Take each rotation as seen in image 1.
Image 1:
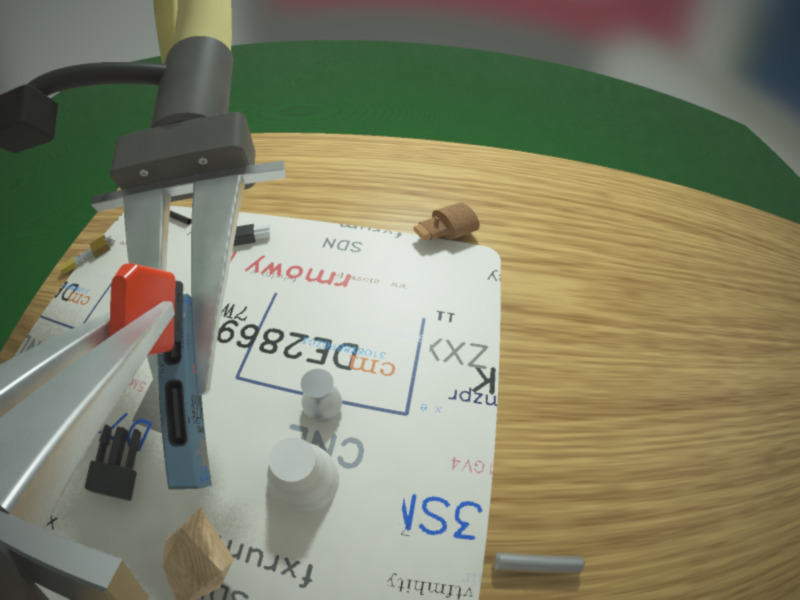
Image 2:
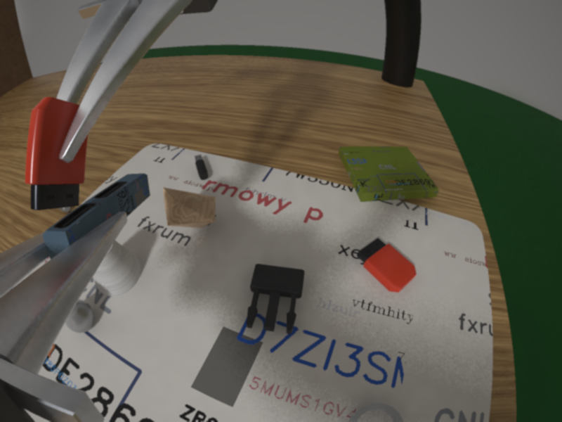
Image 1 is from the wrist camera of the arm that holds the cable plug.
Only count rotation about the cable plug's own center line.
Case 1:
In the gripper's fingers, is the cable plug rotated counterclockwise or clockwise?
Clockwise
